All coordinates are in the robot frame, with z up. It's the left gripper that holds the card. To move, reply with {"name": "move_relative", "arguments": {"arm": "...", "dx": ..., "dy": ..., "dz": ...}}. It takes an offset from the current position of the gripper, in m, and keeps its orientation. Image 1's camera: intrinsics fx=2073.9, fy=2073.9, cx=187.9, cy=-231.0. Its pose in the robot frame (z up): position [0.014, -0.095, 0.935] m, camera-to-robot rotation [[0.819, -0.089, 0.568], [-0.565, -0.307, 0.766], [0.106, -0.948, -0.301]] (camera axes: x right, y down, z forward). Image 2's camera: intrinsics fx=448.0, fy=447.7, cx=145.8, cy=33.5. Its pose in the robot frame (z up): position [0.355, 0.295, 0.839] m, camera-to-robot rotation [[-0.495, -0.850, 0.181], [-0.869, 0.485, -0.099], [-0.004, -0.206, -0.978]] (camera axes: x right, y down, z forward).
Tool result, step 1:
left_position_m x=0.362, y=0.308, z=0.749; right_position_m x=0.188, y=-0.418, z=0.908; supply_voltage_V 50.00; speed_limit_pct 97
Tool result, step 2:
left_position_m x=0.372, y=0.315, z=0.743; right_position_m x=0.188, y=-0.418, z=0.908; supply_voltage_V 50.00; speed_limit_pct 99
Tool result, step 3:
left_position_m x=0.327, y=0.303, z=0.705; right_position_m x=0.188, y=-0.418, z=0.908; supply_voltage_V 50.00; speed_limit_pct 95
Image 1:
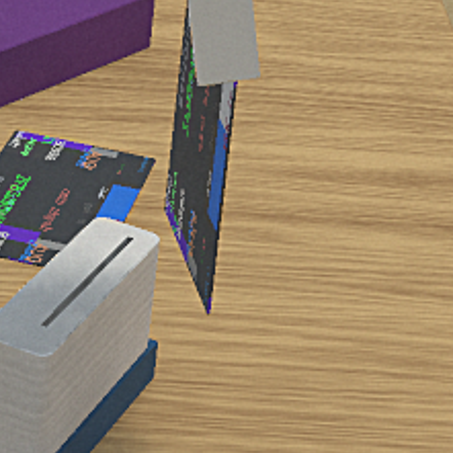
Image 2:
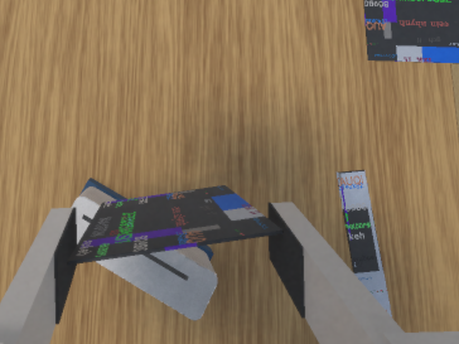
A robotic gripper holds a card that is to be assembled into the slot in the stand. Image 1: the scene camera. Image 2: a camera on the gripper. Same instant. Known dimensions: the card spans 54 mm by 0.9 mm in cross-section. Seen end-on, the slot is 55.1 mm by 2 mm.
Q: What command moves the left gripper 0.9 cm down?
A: {"name": "move_relative", "arguments": {"arm": "left", "dx": 0.000, "dy": 0.000, "dz": -0.009}}

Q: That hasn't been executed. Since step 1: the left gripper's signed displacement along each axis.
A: x=-0.035, y=-0.005, z=-0.044
